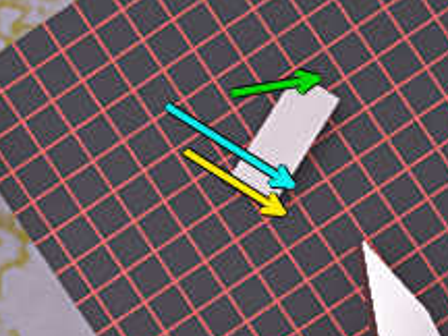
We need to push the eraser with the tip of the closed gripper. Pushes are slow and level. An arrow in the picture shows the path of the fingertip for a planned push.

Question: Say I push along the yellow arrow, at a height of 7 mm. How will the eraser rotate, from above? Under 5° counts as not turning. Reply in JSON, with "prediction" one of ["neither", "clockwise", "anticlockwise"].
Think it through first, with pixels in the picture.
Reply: The push goes from [187, 152] to [282, 212].
In the picture, it goes mostly right.
The center of mass is at [283, 141].
The push's line passes below the center of mass.
Pushing right, below the center of mass, turns it counterclockwise.
Answer: {"prediction": "anticlockwise"}
